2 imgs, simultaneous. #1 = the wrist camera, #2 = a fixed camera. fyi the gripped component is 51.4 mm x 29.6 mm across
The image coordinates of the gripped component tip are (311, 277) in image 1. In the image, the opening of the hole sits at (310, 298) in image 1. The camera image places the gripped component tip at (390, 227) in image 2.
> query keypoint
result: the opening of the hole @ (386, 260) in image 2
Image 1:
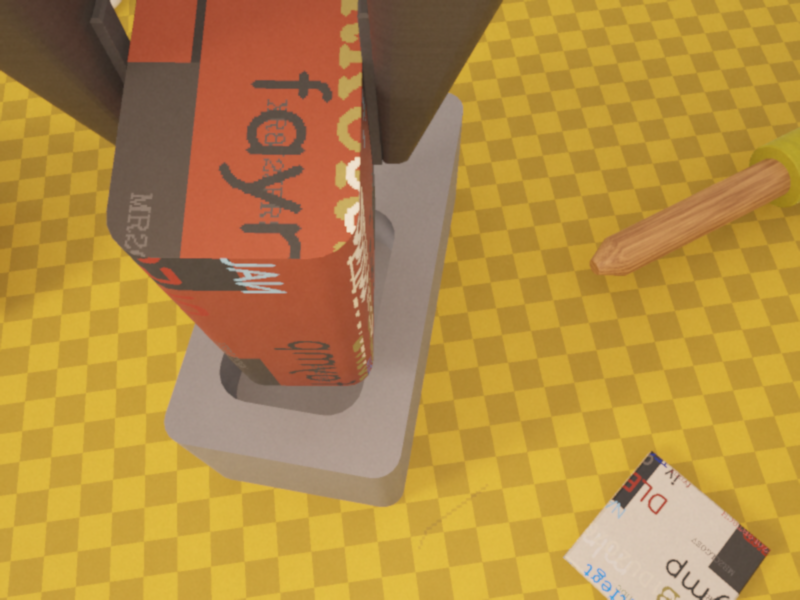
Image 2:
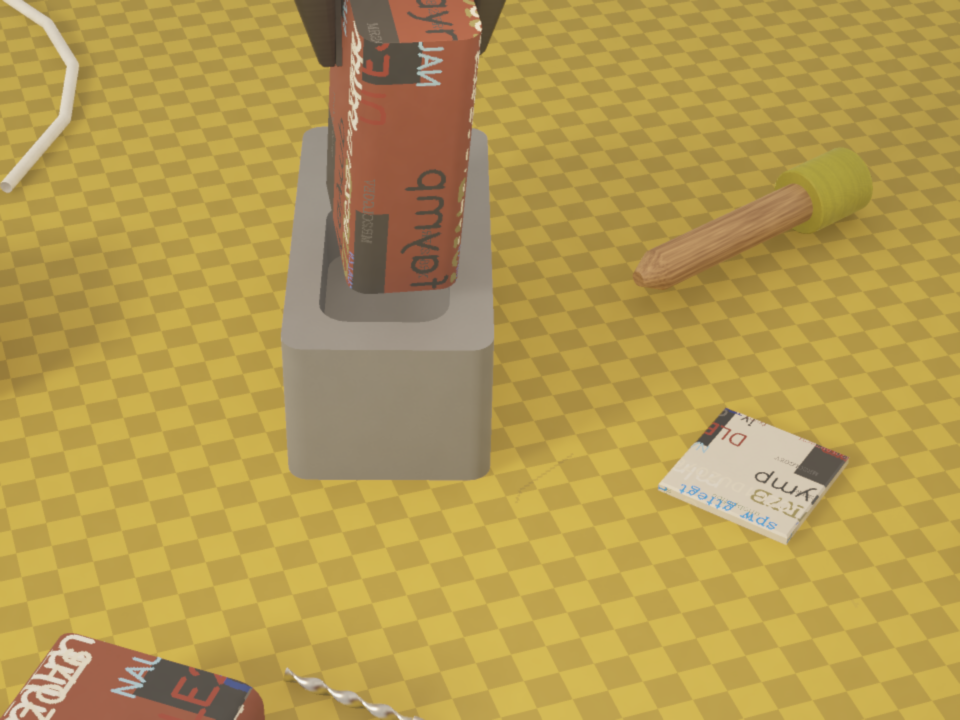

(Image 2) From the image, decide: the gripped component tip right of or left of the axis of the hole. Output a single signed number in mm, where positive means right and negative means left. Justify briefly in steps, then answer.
Tip at (390, 227), hole at (386, 260)
Gap along the axis ≈ 9.6 mm
Pushed straight in, it lands at (390, 257)
Its miss has a component of 4.6 px right
Scale that way ≈ 3.67 px/mm
Offset = 4.6 / 3.67 = 1.3 mm
Answer: 1.3
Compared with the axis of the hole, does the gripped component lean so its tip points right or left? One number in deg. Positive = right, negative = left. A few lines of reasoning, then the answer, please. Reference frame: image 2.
Tip at (390, 227)
50 mm back along its center line: (399, 76)
If it were straight, that would be at (388, 64)
The difference has a component of 11.2 px right
At about 3.96 px/mm, that's 11.2 / 3.96 = 2.8 mm
Its tail end leans asin(2.8 / 50) = 3° that way, so its tip points left
Answer: -3
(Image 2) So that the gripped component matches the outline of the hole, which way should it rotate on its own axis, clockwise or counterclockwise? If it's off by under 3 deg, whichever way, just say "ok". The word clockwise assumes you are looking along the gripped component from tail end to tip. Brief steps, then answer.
Across its tip, its midline runs from (335, 231) to (444, 224)
Matched to the hole, that would run from (335, 224) to (445, 231)
So it's rolled about 10° counterclockwise
Answer: Clockwise
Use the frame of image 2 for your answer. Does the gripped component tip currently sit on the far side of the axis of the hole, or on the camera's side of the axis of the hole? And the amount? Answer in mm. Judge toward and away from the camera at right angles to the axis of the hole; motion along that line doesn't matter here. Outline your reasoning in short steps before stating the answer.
Image 2: tip at (390, 227), hole at (386, 260)
Image 1: tip at (311, 277), hole at (310, 298)
Let g be the gap along the axis, d the offset away from image 2's camera, and s the offset to the right in image 2
s ≈ 1.2 mm
In image 2 it looks 8.6 mm out along the axis: 0.82 g + 0.58 d = 8.6
In image 1 it looks 4.8 mm out along the axis: 0.44 g + 0.79 d - 0.43 s = 4.8
Solving: g = 9.5 mm, d = 1.5 mm
Answer: Far side, 1.5 mm
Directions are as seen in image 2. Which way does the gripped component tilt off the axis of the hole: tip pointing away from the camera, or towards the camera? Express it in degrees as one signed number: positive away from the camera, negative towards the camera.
6
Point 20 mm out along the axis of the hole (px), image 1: (297, 261)
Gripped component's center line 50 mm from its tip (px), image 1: (279, 176)
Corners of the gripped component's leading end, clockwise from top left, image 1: (255, 178), (375, 179), (372, 386), (240, 385)
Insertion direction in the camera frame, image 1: [0.02, 0.42, 0.91]
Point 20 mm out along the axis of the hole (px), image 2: (385, 198)
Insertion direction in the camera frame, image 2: [-0.02, 0.79, 0.62]
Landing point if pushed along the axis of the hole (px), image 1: (316, 294)
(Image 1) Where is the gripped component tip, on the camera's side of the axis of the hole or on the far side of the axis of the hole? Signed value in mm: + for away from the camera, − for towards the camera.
0.6
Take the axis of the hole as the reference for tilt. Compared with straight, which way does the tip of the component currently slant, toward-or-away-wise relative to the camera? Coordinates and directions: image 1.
Away from the camera
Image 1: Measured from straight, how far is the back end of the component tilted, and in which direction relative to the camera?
7°, toward the camera
